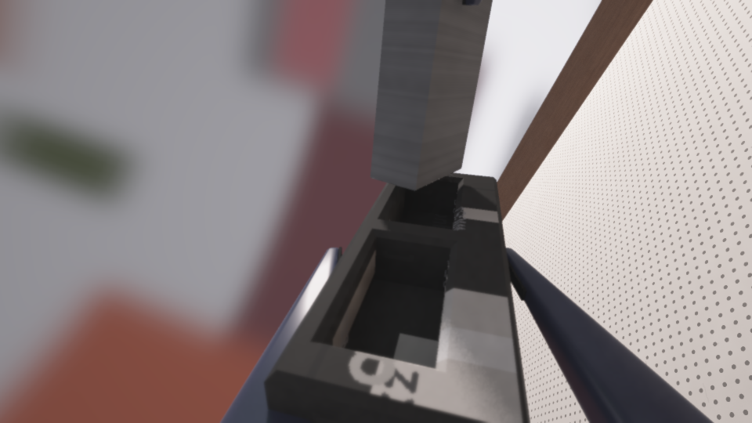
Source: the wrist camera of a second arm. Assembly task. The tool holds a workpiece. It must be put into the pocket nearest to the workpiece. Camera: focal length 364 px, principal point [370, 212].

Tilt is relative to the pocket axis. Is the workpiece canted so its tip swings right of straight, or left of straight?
Left
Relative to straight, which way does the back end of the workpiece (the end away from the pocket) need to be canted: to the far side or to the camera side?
Camera side
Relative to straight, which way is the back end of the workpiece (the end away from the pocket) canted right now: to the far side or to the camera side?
Far side
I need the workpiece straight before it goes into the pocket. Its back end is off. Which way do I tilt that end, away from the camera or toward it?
Toward the camera.
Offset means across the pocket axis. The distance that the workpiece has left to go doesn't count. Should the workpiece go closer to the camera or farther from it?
Closer
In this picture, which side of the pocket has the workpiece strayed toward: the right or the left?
It has strayed toward the left.
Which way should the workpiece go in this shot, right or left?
It should go right.
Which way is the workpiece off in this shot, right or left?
It's off to the left.
